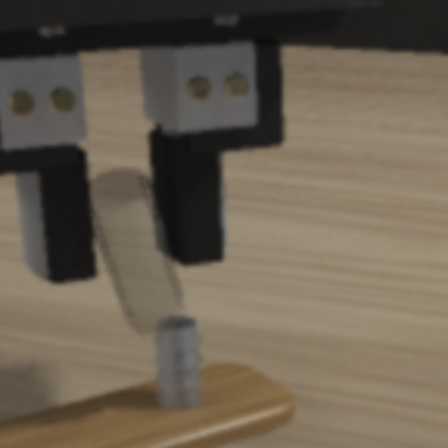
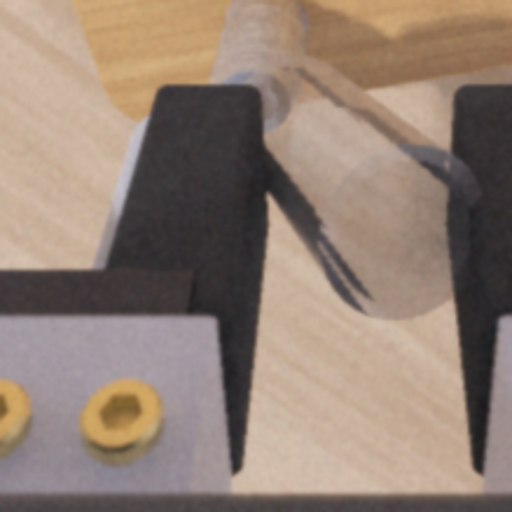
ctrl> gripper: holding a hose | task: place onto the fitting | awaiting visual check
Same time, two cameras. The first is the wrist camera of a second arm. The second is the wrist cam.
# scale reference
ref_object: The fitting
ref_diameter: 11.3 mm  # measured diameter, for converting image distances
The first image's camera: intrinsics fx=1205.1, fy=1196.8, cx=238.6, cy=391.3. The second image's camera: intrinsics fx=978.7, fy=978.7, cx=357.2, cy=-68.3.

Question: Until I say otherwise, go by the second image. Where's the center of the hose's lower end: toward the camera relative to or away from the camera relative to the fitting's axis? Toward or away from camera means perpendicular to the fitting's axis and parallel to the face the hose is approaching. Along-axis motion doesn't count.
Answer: Toward

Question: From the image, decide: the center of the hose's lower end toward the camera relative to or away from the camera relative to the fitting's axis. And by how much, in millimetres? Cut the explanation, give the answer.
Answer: 0.9 mm toward

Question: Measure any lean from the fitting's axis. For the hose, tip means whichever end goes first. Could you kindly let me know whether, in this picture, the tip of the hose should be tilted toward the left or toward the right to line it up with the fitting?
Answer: The tip should be tilted toward the right.

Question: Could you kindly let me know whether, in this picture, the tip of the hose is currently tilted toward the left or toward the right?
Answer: The tip is tilted toward the left.

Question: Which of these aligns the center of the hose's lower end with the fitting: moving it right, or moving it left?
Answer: Left

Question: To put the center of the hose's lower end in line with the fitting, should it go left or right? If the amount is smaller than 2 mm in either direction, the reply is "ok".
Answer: Left

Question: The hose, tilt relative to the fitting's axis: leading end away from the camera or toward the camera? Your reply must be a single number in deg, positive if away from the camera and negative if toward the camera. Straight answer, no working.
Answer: +20.8

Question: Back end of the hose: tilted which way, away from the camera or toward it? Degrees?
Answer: Toward the camera, 20.8°

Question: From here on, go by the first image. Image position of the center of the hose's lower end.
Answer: (156, 313)

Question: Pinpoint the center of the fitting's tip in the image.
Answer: (177, 322)

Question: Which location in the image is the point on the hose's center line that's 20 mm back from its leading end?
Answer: (135, 249)

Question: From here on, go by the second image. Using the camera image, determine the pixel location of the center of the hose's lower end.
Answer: (293, 116)

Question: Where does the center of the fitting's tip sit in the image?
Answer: (253, 103)

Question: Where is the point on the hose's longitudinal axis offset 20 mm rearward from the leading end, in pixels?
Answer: (344, 169)

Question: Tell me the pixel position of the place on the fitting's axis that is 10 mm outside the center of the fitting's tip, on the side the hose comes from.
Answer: (244, 153)

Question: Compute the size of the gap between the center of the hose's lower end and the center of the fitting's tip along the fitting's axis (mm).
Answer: 3.1

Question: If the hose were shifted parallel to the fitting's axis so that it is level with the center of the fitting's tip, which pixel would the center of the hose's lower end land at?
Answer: (294, 101)

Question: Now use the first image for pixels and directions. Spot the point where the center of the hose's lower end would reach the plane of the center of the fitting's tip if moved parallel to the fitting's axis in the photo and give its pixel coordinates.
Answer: (157, 325)
